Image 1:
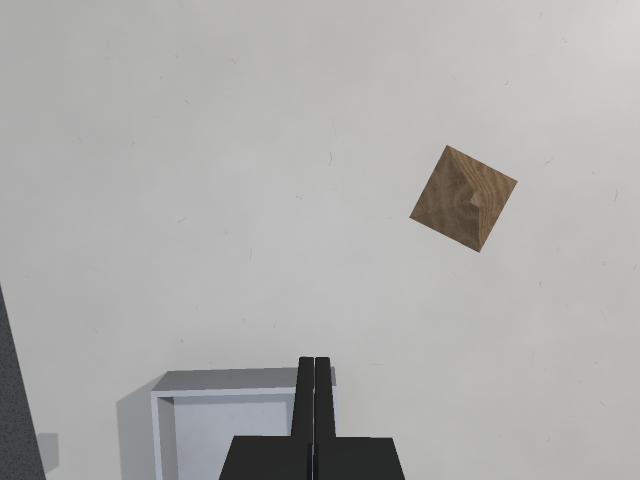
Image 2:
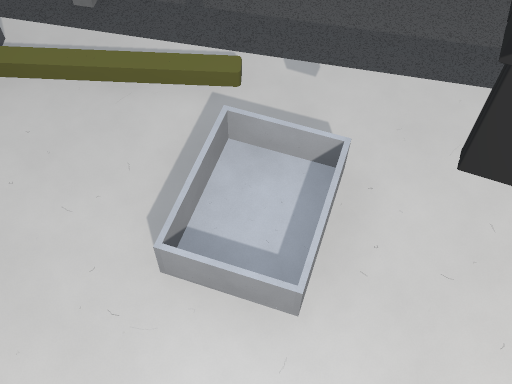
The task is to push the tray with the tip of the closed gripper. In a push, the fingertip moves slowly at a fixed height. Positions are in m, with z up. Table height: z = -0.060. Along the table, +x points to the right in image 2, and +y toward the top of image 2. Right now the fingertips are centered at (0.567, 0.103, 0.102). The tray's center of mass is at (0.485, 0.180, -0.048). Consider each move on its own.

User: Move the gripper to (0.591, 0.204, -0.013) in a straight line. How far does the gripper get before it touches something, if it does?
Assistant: All the way

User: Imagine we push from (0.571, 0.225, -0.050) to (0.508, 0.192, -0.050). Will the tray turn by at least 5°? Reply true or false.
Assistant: true

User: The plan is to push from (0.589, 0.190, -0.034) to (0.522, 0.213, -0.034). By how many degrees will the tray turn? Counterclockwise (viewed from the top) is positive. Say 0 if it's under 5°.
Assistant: 18

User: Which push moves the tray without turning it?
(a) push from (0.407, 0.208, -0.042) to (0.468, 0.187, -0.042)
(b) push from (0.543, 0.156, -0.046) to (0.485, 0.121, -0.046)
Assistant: (a)

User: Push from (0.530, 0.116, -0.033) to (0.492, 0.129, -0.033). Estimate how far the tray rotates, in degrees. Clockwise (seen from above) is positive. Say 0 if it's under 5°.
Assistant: 19

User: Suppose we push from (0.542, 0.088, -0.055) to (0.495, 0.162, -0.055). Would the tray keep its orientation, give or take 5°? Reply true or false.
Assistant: false

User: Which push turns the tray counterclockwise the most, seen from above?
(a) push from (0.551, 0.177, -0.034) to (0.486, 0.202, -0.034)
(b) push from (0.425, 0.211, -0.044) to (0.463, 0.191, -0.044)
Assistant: (a)

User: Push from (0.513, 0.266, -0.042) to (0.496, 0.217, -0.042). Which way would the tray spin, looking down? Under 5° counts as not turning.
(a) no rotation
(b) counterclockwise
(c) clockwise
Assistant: a

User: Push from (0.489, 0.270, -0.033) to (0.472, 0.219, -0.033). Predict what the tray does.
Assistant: It slides, and turns counterclockwise by about 5° (seen from above).

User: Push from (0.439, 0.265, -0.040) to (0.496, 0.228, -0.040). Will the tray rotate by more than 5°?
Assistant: Yes.
